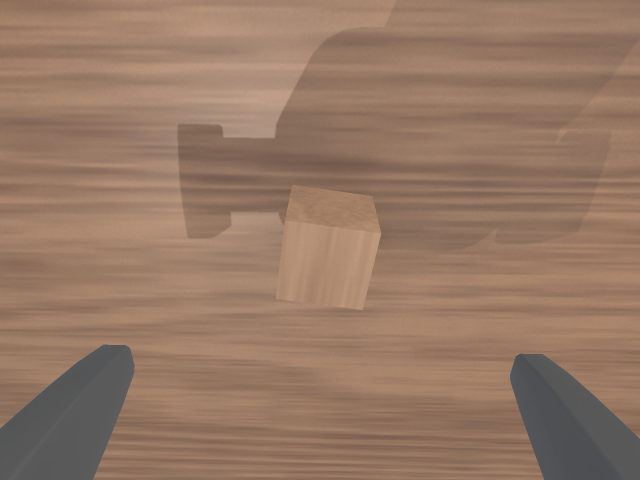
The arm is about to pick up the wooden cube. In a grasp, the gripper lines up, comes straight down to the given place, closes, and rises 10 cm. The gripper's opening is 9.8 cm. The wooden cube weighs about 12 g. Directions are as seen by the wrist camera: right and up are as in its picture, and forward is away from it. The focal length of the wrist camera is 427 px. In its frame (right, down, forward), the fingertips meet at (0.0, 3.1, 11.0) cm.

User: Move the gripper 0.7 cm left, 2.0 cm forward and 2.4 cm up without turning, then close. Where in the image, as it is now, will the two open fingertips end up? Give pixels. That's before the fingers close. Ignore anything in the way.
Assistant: (136, 259) and (459, 266)

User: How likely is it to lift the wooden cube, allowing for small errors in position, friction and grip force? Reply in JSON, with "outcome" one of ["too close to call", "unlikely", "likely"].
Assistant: {"outcome": "likely"}
